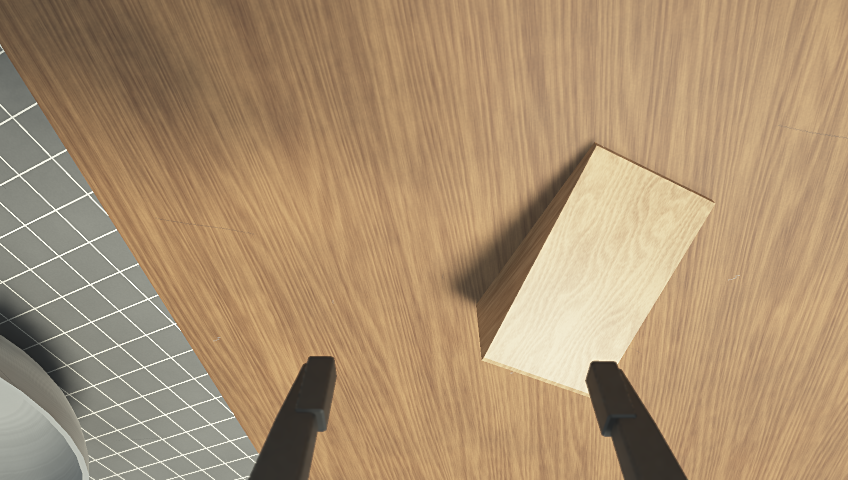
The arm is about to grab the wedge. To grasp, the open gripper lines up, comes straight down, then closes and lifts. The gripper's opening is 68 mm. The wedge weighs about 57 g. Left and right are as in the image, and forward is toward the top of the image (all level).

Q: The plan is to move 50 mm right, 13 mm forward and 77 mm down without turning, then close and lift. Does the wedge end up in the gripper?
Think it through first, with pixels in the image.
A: Open fingertips: (496, 186) and (677, 189)
Their height above the table: 7 mm
Way in: clear.
The fingers overlap it by 3 mm from their tips.
They meet a corner or a slope.
That's too steep for friction to hold.
Answer: No

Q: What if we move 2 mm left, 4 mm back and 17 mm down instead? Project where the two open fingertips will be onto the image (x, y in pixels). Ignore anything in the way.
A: (338, 331) and (562, 335)

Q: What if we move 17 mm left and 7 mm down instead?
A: (279, 346) and (520, 350)

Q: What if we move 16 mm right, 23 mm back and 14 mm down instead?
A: (400, 382) and (613, 386)

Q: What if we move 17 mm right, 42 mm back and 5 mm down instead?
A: (404, 442) and (613, 445)
